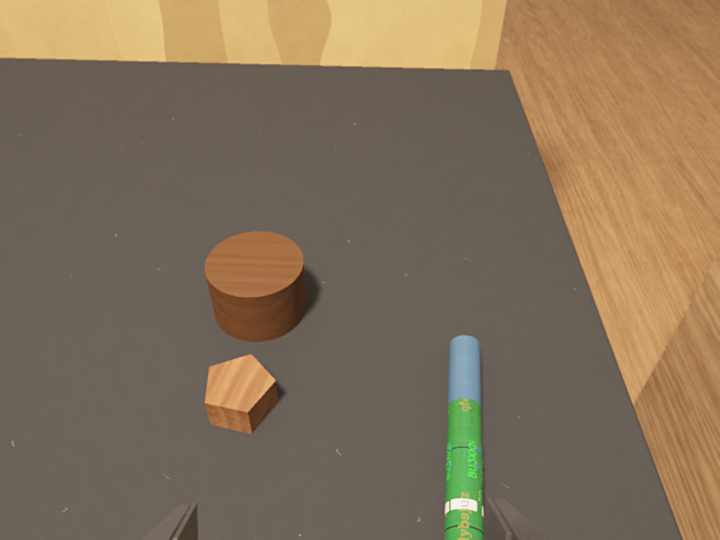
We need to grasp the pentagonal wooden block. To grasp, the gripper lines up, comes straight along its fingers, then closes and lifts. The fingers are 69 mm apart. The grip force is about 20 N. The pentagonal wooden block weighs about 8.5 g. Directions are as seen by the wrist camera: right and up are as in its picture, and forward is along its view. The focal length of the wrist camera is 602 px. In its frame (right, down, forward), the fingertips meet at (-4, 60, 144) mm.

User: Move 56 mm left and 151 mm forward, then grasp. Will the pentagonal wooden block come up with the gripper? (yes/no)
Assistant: yes
